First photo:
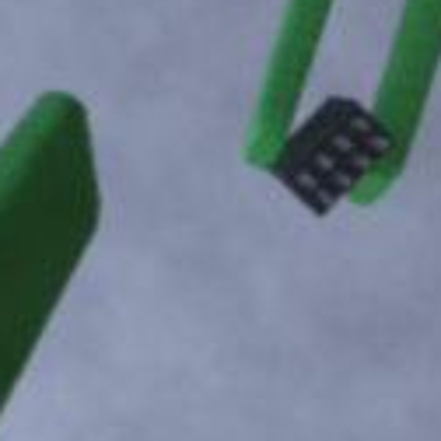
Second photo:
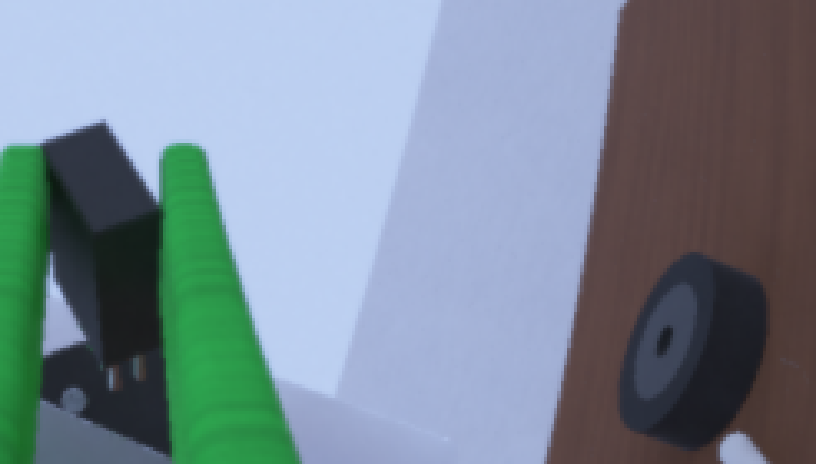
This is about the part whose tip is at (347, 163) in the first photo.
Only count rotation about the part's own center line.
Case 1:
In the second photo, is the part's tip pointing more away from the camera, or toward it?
Away
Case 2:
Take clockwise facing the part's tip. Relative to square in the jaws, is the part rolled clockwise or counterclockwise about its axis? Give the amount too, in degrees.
Clockwise, 24°
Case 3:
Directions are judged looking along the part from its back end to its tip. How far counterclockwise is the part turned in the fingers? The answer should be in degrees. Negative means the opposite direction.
24
